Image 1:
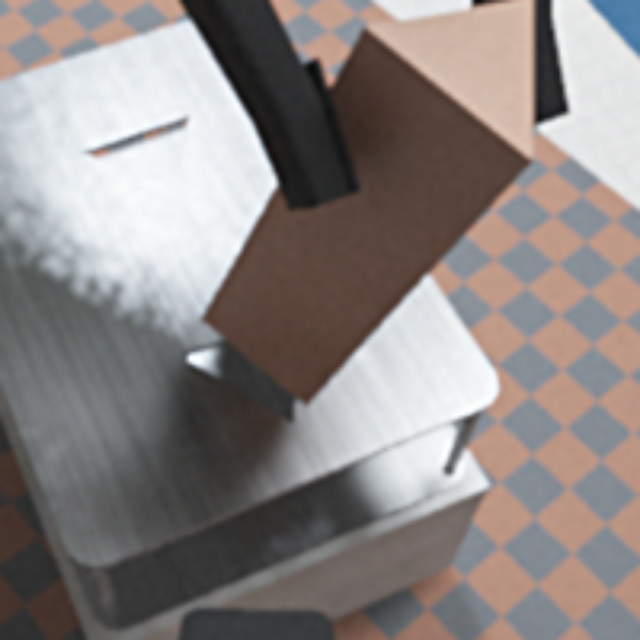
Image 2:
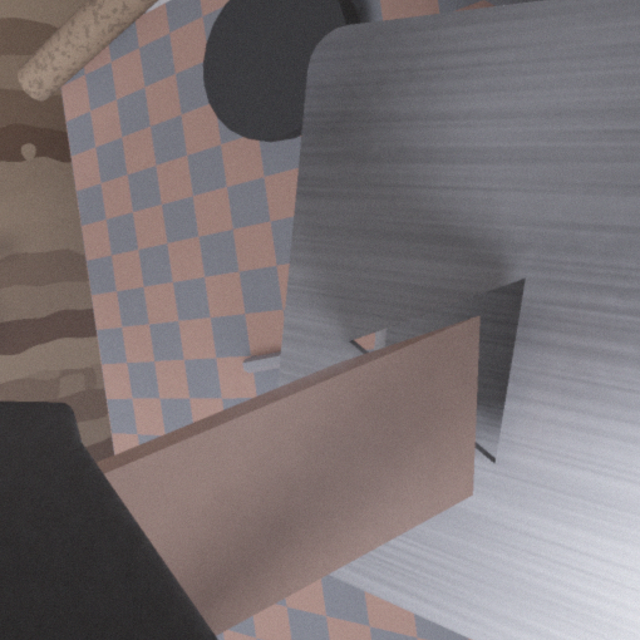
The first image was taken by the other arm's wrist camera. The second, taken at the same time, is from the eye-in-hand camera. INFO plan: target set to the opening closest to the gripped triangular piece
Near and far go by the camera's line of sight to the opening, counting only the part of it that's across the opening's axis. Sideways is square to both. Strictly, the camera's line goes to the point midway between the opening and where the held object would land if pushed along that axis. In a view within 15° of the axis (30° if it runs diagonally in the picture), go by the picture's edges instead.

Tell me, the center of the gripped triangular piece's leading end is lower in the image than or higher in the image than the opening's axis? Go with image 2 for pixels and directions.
lower

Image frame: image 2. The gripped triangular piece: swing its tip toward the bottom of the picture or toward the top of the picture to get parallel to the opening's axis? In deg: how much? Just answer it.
down, 3°

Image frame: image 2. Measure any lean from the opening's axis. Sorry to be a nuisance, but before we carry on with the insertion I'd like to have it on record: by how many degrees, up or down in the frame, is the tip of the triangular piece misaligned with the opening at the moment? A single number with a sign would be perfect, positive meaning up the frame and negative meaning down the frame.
+3°

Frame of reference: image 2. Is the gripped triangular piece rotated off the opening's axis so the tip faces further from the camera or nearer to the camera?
nearer

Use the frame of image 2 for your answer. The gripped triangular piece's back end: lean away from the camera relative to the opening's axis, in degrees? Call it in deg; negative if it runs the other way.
17

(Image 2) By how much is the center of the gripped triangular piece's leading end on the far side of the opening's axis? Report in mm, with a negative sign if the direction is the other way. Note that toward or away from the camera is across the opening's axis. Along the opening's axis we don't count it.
3
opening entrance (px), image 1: x=259, y=361
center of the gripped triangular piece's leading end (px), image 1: x=275, y=336
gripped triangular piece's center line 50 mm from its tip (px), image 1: x=338, y=250
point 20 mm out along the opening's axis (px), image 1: x=260, y=324
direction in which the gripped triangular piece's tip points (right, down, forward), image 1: [-0.27, 0.38, 0.89]
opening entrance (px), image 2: x=450, y=361
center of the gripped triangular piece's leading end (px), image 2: x=424, y=392
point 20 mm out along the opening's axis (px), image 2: x=406, y=377
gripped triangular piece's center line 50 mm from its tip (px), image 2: x=234, y=478
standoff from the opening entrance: 11 mm
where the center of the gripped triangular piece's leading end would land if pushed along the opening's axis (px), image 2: x=446, y=383
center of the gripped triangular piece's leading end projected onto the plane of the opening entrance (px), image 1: x=274, y=355

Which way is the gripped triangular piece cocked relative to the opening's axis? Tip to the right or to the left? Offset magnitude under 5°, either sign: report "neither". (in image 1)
left

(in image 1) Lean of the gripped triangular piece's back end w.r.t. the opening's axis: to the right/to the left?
right
